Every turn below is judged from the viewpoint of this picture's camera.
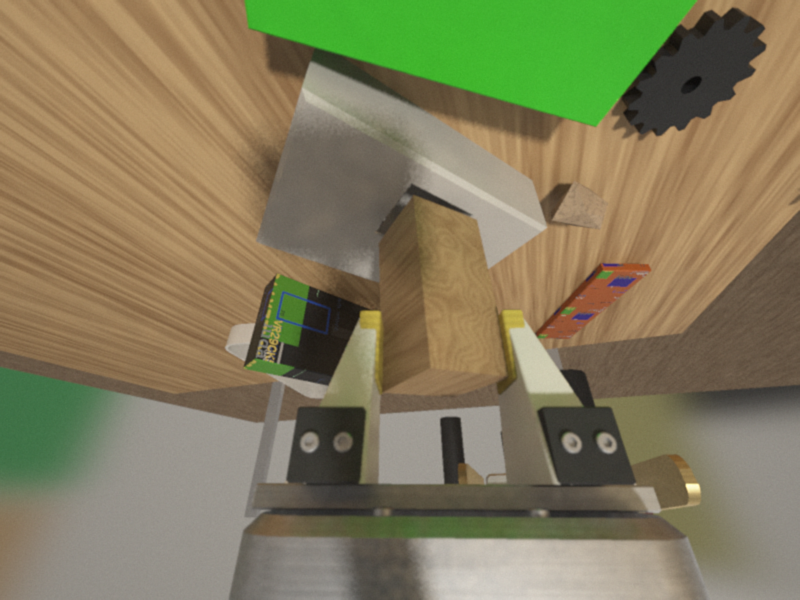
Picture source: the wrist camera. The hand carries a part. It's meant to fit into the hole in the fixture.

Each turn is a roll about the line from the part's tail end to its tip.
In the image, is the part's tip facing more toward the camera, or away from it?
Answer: away
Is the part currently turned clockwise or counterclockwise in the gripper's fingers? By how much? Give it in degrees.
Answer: clockwise, 30°
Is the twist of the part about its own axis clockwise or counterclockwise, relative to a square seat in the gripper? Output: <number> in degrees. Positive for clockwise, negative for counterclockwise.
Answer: +30
